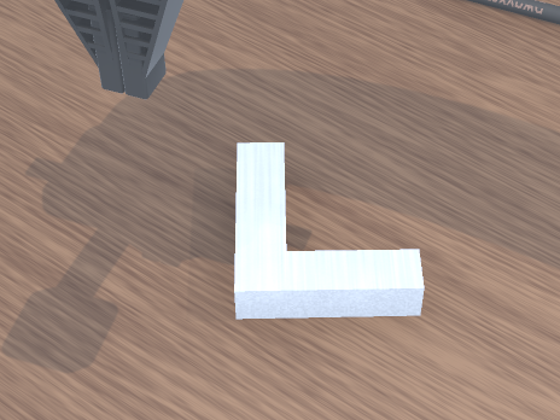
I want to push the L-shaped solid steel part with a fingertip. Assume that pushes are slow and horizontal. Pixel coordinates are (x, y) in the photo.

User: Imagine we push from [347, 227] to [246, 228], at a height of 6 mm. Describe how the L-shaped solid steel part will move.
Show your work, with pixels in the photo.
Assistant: In the photo, it goes mostly left.
The center of mass is at [296, 247]. Projected to the push's height, it's at [296, 252].
The push's line passes above the center of mass.
Pushing left, above the center of mass, turns it counterclockwise.
Answer: It slides, and turns counterclockwise by about 20° (seen from above).
